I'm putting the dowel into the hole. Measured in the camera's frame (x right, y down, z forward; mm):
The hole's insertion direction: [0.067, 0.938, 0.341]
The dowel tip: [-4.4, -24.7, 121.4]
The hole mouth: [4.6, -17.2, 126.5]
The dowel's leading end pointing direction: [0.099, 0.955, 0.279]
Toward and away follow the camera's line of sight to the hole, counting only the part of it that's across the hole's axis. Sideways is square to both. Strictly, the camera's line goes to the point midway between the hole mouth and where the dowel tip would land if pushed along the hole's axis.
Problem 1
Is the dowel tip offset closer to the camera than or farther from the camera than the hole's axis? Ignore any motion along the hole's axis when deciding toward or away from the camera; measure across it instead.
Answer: closer

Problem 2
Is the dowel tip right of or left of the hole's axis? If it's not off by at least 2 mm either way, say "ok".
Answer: left

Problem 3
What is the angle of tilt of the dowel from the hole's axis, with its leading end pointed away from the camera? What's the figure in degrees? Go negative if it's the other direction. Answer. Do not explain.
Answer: -3.7

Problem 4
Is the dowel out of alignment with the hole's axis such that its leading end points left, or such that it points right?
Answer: right
